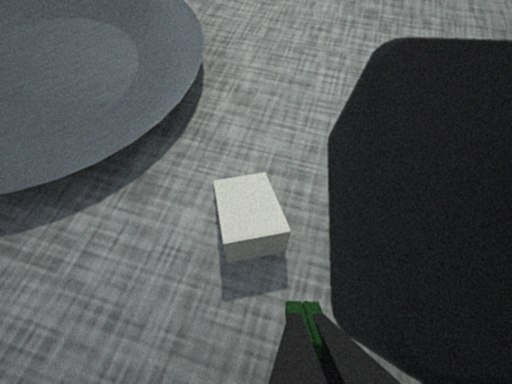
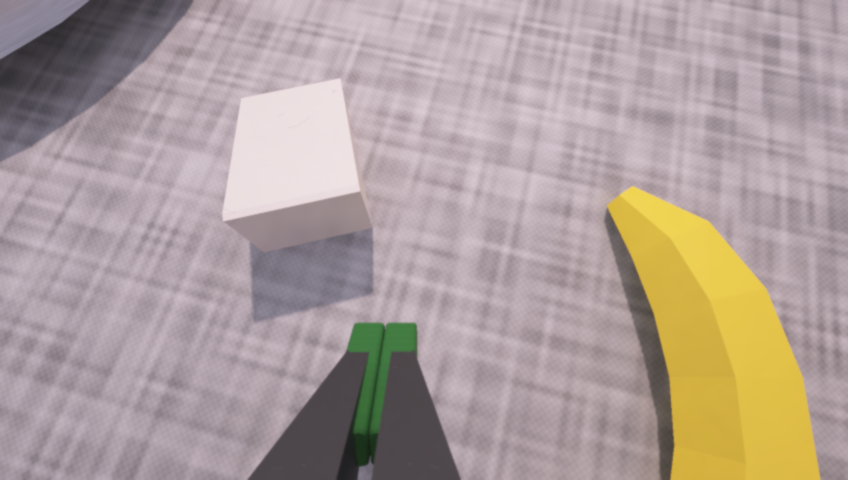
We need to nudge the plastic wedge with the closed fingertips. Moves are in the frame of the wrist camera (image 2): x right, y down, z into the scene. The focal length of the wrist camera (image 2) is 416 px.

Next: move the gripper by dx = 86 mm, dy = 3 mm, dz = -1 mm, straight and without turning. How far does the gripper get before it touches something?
About 62 mm
